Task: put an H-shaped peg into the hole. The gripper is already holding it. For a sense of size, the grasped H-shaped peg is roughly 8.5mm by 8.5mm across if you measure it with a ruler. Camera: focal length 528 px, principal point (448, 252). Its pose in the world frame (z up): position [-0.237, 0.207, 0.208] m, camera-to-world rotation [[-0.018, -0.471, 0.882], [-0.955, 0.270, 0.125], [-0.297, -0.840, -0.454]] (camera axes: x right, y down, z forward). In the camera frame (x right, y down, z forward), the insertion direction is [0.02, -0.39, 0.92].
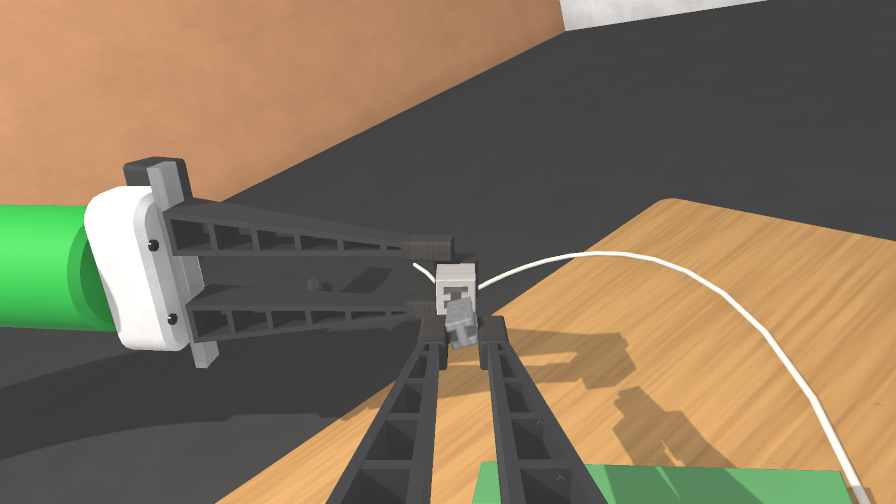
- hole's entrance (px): (455, 297)
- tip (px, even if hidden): (462, 309)
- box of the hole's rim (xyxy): [443, 286, 468, 308]
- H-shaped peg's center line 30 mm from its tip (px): (462, 334)
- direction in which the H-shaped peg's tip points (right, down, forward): [0.03, -0.14, 0.99]
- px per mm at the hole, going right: 2.6
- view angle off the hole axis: 28°
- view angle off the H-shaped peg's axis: 14°
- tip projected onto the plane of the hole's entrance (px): (462, 296)
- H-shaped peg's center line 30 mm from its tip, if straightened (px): (462, 357)
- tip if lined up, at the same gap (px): (455, 311)
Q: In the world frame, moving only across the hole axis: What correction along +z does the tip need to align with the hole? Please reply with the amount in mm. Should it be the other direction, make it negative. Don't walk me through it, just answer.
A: 0.1
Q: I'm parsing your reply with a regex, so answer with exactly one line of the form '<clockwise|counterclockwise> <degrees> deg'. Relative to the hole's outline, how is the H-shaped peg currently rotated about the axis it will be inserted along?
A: counterclockwise 16 deg
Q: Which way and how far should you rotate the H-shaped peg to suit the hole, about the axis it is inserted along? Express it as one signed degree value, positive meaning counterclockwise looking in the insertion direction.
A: -16°
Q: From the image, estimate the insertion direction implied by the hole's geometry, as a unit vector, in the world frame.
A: [0.99, -0.01, -0.10]
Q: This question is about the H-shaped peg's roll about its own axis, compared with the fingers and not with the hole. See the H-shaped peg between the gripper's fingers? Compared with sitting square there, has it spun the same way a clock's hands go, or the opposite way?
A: It has spun the opposite way to a clock's hands, by 16°.
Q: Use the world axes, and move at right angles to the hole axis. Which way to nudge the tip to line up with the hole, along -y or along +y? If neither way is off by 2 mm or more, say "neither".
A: +y
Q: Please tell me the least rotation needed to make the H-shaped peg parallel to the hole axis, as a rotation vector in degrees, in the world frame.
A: [-1, -14, -4]
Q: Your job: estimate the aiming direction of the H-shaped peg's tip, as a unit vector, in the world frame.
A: [0.94, 0.06, -0.34]
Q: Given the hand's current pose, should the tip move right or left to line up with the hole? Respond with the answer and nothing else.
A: left
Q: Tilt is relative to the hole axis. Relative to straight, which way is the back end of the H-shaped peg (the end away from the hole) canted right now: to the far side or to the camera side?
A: Camera side
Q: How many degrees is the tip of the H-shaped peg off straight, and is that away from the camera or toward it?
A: 15°, away from the camera
